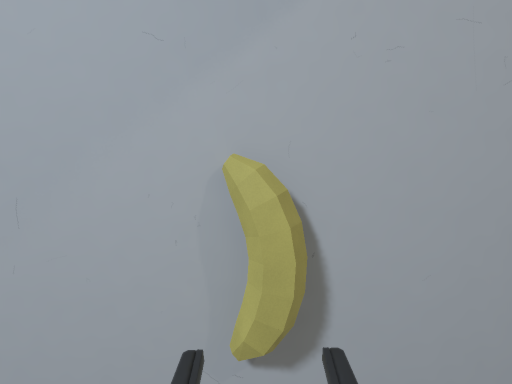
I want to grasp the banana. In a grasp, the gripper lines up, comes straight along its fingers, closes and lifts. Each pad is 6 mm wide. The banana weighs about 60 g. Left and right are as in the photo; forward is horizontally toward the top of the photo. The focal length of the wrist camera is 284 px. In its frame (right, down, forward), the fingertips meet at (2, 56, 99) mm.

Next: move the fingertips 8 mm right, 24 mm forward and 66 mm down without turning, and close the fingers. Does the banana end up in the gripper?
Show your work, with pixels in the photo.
Open fingertips: (240, 248) and (311, 247)
Their height above the table: 6 mm
Way in: clear.
The fingers overlap it by 24 mm from their tips.
Width at the pads: 32 mm
Once gripped, the pads press on it head-on.
Weight: about 60 g
Center of mass: (267, 258)
The pads can hold that.
Answer: Yes
